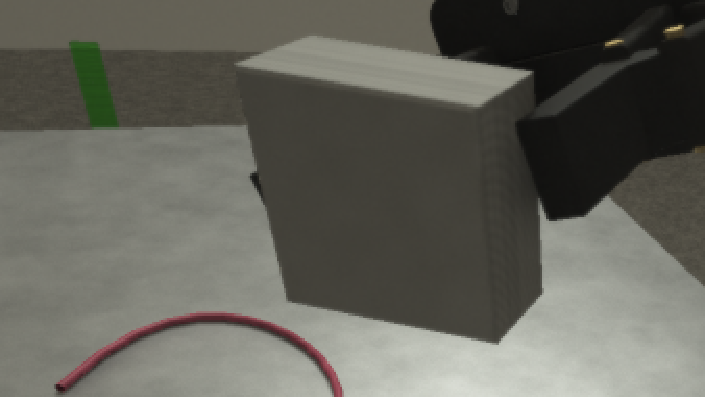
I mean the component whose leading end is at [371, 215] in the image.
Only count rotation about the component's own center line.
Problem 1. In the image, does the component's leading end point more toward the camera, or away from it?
Toward
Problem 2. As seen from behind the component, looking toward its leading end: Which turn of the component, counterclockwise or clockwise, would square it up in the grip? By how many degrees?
Clockwise, 19°
